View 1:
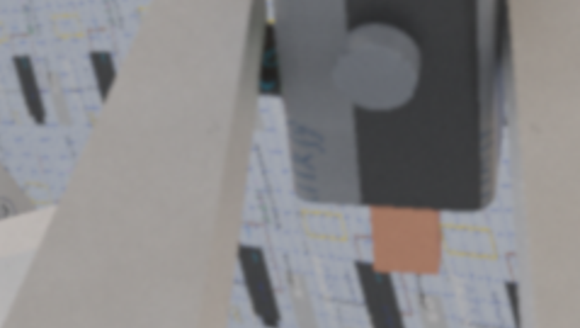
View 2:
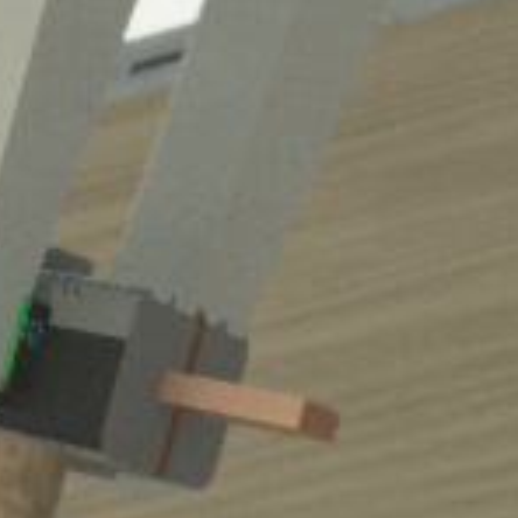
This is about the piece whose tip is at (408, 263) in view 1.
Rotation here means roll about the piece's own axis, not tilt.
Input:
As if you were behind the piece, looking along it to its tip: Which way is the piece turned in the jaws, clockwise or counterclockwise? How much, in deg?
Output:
Clockwise, 7°
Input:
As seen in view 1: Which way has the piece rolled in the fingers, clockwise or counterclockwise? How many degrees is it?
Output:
Clockwise, 7°
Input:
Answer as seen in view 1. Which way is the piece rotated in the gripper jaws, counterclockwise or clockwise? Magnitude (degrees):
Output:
Clockwise, 7°
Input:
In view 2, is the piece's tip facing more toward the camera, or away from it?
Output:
Toward
